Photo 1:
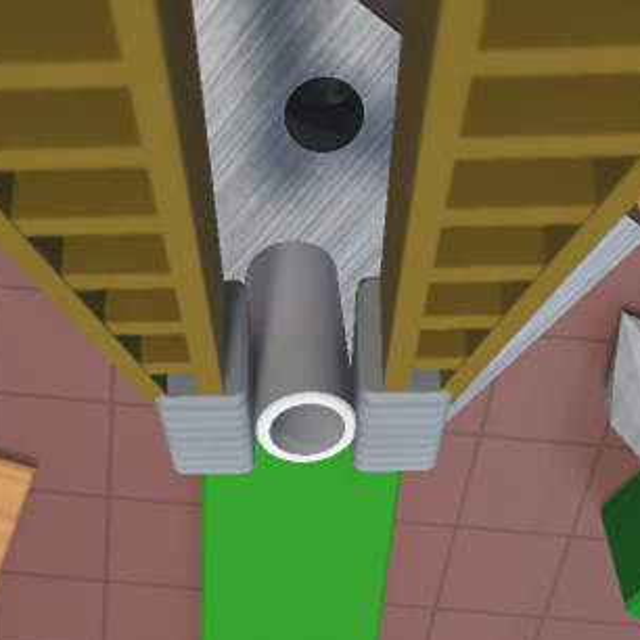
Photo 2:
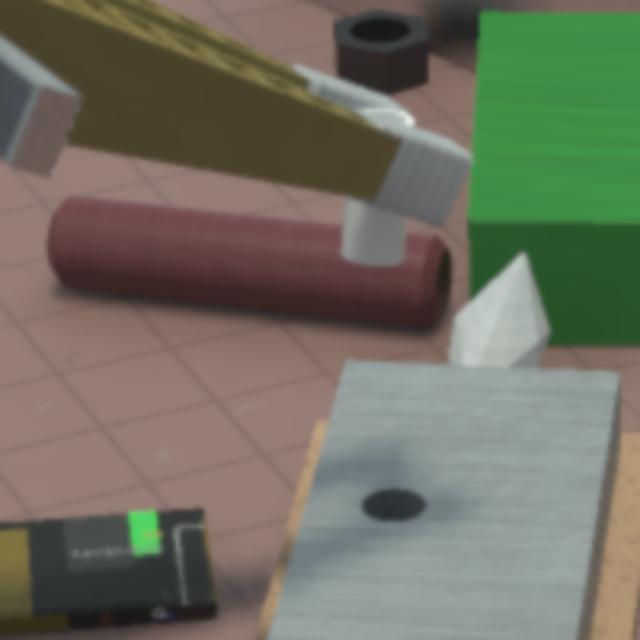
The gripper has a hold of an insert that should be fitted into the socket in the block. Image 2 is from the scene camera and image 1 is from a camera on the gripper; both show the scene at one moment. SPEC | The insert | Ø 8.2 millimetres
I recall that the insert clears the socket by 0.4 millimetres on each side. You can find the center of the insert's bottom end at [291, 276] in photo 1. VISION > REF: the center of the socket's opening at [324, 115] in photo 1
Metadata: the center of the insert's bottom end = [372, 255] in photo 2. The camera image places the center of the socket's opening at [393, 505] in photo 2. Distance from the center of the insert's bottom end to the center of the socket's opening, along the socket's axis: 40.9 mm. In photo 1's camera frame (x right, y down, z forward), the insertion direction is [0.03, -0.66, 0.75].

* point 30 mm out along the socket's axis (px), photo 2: [385, 311]
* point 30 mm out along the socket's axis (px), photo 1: [329, 251]
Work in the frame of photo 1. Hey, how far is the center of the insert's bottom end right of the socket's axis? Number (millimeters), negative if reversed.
-4
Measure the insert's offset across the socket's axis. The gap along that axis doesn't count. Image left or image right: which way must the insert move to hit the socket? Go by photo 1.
Image right
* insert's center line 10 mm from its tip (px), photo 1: [299, 355]
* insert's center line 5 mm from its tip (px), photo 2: [375, 218]
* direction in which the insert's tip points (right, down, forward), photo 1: [-0.05, -0.78, 0.63]
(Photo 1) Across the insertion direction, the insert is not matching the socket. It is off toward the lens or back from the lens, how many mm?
Toward the lens, 4 mm.
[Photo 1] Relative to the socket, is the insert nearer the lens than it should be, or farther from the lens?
Nearer
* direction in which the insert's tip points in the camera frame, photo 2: [-0.12, 0.87, 0.47]
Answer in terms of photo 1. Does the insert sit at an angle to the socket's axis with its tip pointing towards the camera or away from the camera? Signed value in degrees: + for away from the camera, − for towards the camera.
-10
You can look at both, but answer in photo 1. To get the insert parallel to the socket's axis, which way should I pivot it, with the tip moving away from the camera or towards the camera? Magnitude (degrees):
10° away
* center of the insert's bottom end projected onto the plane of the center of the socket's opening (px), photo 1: [290, 83]
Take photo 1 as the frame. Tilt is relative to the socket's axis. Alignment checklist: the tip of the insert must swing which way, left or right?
right
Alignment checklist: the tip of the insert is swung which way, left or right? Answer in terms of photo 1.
left
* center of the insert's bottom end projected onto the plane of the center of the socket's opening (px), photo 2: [384, 524]
